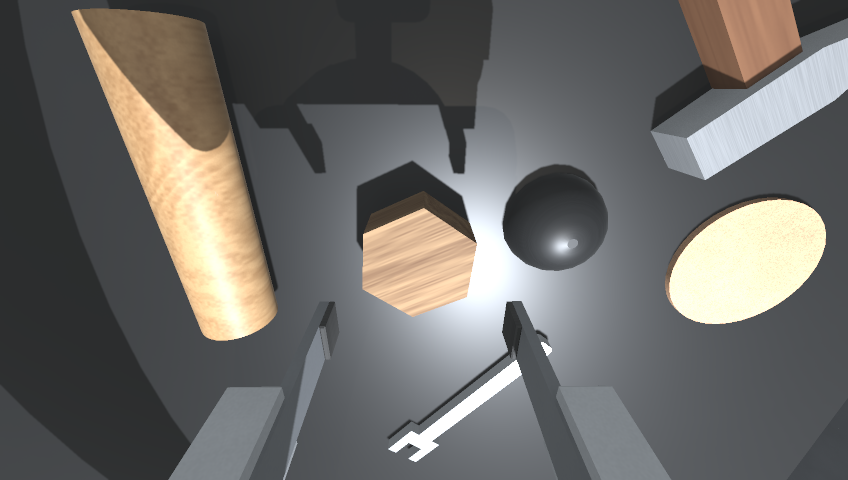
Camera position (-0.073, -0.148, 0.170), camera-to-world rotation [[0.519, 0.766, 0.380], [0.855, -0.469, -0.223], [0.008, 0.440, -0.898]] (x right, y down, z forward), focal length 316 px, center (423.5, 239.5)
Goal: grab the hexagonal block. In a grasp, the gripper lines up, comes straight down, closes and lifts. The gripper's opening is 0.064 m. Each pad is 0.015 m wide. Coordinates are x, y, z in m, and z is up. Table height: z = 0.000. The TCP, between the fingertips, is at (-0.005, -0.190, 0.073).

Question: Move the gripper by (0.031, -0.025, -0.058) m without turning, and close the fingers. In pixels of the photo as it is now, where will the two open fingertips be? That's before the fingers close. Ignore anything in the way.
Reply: (359, 306) and (465, 305)

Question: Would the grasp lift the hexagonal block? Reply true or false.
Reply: false

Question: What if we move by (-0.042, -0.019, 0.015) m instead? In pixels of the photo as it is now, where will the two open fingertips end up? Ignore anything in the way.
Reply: (190, 282) and (401, 282)

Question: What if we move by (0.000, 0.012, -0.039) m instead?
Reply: (375, 253) and (507, 254)

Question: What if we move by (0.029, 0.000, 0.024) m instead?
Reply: (373, 418) and (556, 418)

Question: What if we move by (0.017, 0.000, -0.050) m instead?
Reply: (378, 277) and (495, 277)

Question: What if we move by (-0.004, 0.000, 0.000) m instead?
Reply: (331, 310) and (499, 310)

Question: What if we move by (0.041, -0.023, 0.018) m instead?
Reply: (344, 441) and (505, 440)

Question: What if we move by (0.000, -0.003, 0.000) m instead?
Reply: (331, 320) and (496, 320)
